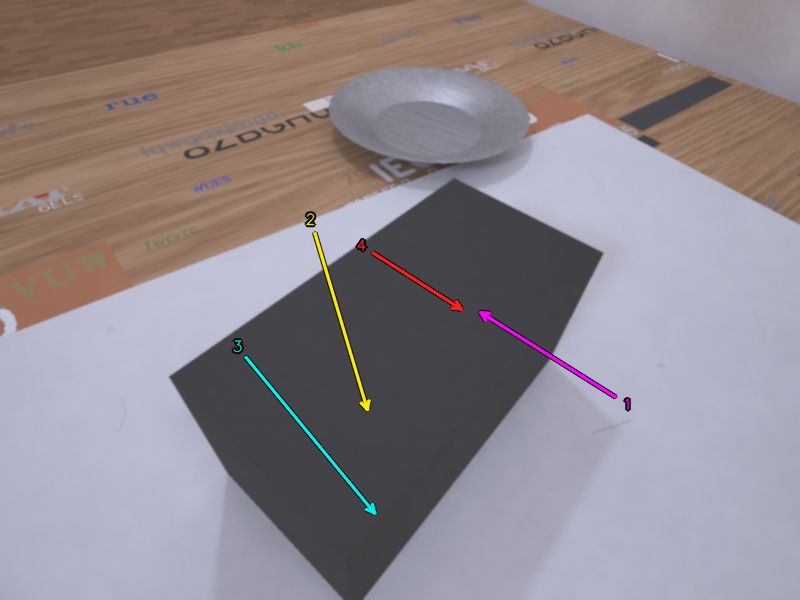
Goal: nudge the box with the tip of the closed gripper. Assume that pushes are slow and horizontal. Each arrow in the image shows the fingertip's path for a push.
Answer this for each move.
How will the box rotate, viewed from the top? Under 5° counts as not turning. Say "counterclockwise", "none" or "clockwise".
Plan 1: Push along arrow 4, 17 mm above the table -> clockwise
